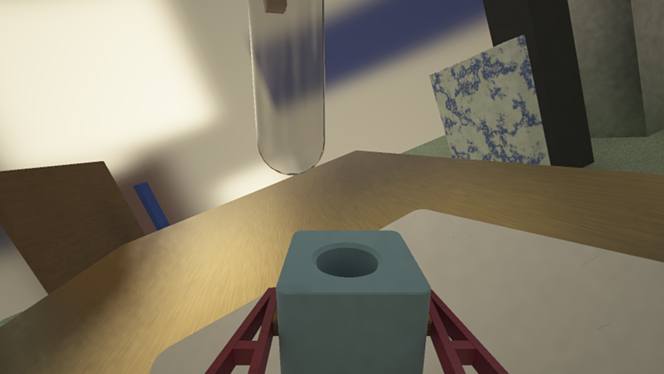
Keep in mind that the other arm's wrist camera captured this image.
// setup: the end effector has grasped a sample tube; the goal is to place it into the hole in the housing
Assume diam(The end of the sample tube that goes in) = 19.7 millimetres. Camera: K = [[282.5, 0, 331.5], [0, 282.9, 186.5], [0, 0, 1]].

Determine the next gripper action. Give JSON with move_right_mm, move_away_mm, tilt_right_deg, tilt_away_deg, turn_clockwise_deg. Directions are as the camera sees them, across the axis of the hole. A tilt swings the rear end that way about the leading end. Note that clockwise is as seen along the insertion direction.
{"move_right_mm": 16.6, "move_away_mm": -0.8, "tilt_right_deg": 0, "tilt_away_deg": 0, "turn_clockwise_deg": 0}
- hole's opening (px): (347, 257)
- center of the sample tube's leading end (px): (292, 174)
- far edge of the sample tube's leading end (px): (293, 173)
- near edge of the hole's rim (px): (350, 274)
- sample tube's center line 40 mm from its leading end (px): (287, 26)
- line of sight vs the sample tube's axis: 79.0 deg
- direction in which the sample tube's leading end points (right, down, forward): [0.00, 0.97, 0.24]
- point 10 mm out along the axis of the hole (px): (347, 228)
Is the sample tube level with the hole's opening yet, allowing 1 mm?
no
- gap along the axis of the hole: 27.5 mm
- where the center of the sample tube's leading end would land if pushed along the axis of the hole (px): (295, 257)
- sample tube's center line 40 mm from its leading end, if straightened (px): (287, 26)
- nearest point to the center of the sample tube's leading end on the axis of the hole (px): (348, 174)
